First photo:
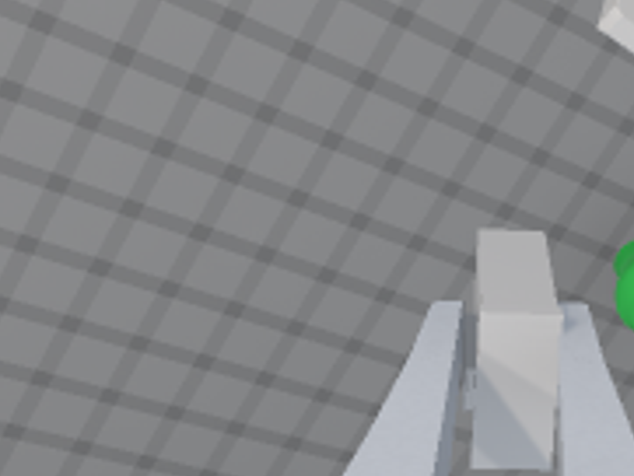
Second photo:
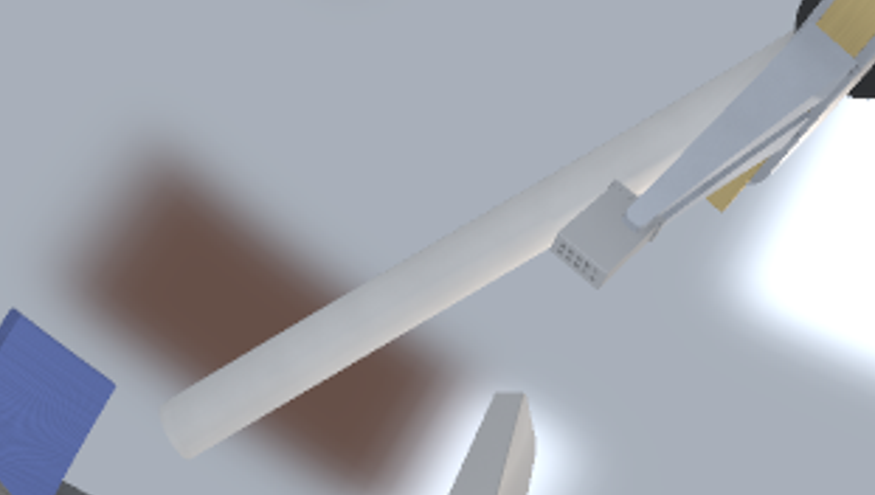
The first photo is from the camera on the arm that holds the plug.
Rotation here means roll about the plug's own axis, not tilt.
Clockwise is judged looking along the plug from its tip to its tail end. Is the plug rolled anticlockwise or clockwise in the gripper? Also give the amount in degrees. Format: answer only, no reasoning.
3 degrees anticlockwise
